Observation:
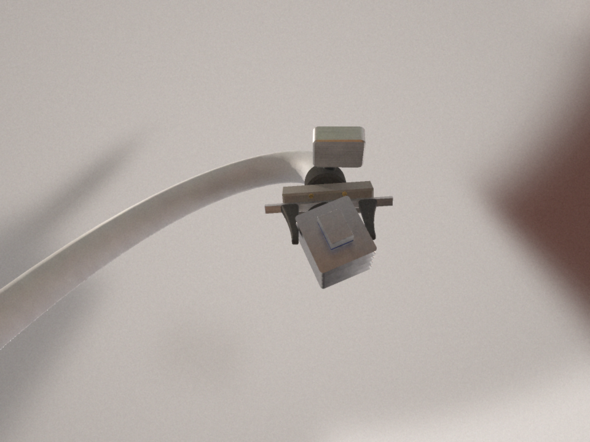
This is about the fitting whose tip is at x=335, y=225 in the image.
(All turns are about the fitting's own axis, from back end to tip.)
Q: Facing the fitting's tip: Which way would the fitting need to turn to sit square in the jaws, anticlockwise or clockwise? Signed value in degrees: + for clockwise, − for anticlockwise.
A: 20
